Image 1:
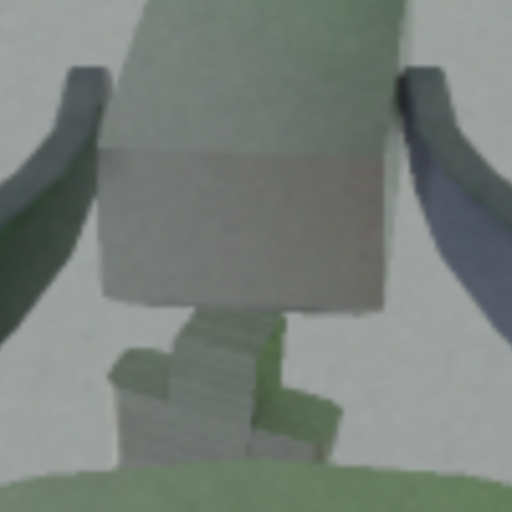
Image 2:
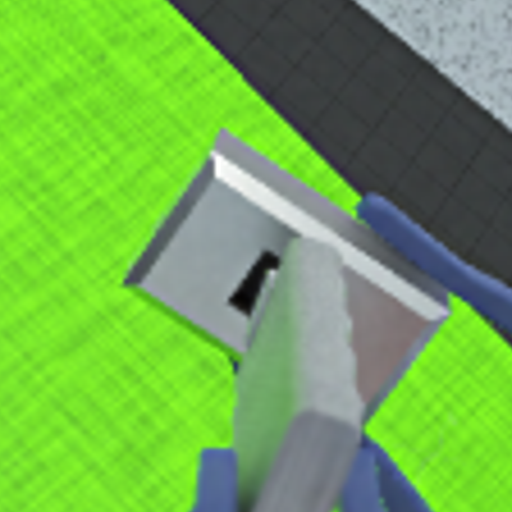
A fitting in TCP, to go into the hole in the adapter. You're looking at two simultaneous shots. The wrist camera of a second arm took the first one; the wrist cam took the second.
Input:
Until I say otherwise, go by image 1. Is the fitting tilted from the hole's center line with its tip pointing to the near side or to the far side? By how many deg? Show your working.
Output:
Tip at [230, 325]
10 mm back along its center line: [222, 413]
If it were straight, that would be at [233, 414]
The difference has a component of 1.0 px to the far side
At about 6.48 px/mm, that's 1.0 / 6.48 = 0.2 mm
Its rear end leans asin(0.2 / 10) = 1° that way, so its tip points to the near side
Answer: near side, 1°
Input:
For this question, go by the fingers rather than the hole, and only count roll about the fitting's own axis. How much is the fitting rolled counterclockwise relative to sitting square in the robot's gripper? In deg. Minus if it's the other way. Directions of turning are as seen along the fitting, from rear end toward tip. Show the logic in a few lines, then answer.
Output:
Across its tip, its midline runs from [191, 314] to [270, 336]
Square in the fingers, that would run from [199, 307] to [262, 344]
So it's rolled about 22° clockwise
Answer: -22
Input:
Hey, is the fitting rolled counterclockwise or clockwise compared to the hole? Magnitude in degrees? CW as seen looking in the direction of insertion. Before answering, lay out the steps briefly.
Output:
Across its tip, its midline runs from [191, 314] to [270, 336]
Matched to the hole, that would run from [188, 319] to [272, 331]
So it's rolled about 13° counterclockwise
Answer: counterclockwise, 13°
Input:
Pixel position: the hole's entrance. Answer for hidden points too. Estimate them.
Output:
[269, 188]
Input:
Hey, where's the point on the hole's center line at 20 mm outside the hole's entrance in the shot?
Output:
[273, 374]
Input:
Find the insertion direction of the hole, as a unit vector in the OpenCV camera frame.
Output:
[-0.02, -0.91, -0.42]
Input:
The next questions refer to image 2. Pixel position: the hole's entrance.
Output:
[274, 294]
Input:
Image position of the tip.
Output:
[287, 308]
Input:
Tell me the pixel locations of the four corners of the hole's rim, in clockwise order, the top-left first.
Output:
[265, 248], [322, 286], [283, 340], [226, 302]
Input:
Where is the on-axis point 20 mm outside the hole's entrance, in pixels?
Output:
[265, 343]
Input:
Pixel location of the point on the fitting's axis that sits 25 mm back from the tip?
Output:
[288, 358]
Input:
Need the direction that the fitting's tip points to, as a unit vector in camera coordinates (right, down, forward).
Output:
[-0.03, -0.26, 0.97]
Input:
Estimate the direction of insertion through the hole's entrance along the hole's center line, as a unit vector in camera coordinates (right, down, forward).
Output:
[0.03, -0.34, 0.94]
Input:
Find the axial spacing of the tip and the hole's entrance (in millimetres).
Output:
14.4 mm
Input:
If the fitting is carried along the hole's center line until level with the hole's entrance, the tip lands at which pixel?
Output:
[293, 274]
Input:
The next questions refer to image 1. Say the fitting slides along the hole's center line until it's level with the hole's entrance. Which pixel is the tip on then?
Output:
[226, 189]
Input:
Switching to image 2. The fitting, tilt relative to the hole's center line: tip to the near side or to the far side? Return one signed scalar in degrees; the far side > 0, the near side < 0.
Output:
5
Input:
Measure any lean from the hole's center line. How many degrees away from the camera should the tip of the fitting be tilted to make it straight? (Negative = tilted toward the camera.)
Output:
-5°
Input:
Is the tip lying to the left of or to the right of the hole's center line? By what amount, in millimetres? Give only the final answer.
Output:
right, 2.0 mm
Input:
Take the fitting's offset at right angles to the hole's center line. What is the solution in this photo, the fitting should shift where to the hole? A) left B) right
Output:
A
